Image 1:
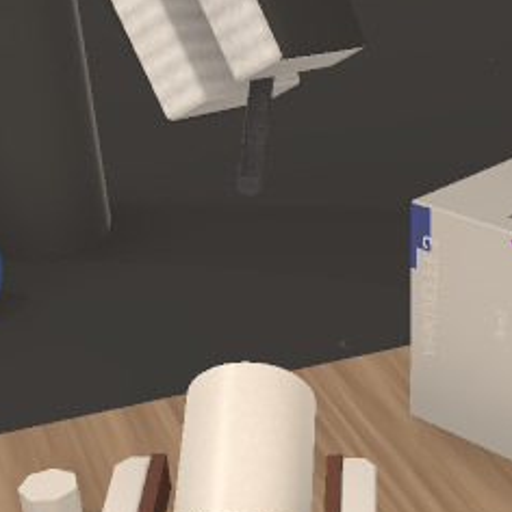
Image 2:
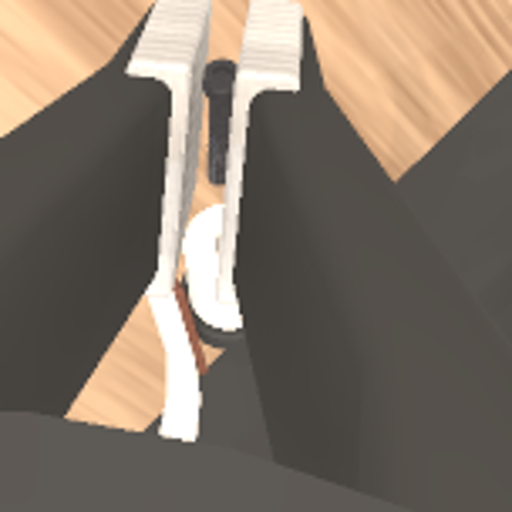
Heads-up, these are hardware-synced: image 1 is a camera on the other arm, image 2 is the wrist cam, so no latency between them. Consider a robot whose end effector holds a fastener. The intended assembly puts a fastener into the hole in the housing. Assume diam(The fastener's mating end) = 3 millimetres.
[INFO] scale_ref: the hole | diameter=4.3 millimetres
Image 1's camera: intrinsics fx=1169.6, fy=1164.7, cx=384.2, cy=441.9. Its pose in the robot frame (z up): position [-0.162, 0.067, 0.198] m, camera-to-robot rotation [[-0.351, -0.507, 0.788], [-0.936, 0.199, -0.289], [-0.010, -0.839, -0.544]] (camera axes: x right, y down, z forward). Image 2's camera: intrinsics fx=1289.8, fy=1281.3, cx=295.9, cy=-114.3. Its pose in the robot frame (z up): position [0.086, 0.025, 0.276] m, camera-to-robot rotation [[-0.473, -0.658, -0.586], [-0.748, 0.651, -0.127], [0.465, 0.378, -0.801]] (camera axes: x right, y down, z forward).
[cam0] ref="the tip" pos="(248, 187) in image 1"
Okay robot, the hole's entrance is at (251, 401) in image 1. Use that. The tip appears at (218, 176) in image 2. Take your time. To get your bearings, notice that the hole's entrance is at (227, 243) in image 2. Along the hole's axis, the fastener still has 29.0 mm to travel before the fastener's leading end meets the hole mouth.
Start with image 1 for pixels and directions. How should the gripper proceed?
Shift the fastener 2.3 mm to the right and 2.0 mm away from the viewer. Then push it straight in.

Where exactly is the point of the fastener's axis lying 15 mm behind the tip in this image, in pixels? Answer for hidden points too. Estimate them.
(259, 98)

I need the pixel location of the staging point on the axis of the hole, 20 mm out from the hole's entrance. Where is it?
(262, 258)

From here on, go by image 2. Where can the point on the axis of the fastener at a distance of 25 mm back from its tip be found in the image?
(222, 82)

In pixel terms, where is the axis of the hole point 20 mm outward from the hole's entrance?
(224, 185)

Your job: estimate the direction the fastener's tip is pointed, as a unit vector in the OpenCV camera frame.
[-0.06, 0.62, 0.78]

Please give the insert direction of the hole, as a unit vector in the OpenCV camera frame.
[-0.02, 0.63, 0.78]

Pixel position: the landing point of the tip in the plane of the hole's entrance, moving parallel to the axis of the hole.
(223, 262)

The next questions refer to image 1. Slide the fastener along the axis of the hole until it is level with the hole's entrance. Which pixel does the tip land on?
(230, 388)
